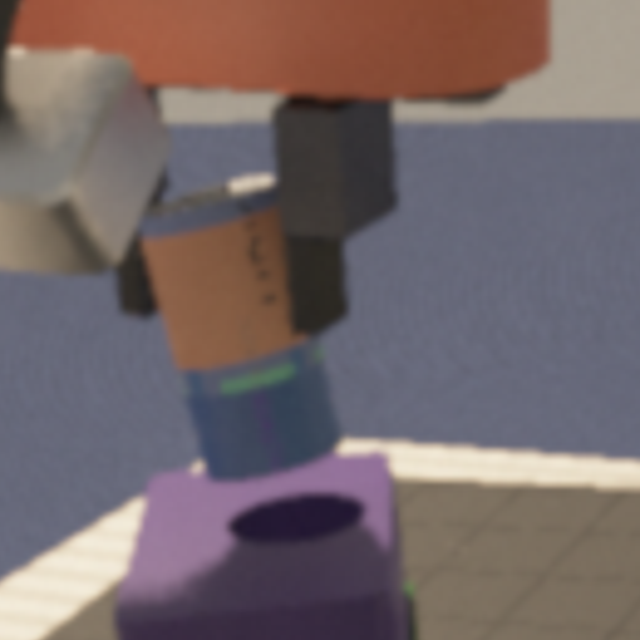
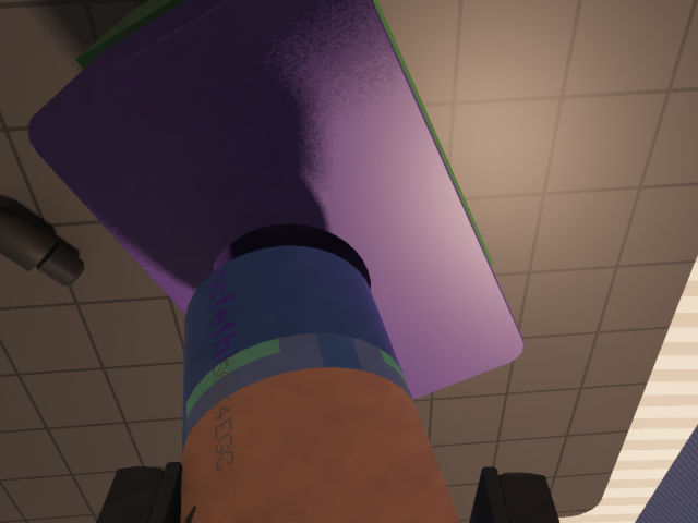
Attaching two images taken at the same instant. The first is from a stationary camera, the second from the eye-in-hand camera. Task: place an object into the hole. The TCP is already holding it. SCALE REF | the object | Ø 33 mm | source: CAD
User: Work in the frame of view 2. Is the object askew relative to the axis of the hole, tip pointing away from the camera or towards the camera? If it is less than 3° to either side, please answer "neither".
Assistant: neither
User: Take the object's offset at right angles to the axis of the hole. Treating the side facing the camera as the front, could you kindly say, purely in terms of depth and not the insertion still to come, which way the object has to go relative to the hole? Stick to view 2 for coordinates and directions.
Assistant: Toward the back
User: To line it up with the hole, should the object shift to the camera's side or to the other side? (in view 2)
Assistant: the other side
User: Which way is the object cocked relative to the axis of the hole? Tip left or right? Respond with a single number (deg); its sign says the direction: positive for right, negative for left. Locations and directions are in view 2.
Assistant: -9
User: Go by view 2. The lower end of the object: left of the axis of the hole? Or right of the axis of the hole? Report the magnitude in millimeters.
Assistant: 1 mm left
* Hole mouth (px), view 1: (296, 517)
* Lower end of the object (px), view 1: (275, 460)
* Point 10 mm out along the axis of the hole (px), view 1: (291, 477)
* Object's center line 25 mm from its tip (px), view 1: (248, 354)
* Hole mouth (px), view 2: (290, 292)
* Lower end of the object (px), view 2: (282, 321)
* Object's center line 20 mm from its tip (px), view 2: (298, 412)
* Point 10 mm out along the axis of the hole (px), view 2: (289, 325)
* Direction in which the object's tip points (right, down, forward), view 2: [-0.21, -0.59, 0.78]
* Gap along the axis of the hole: 17 mm
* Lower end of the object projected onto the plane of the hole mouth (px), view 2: (284, 265)
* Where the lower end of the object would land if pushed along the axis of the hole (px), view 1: (285, 528)
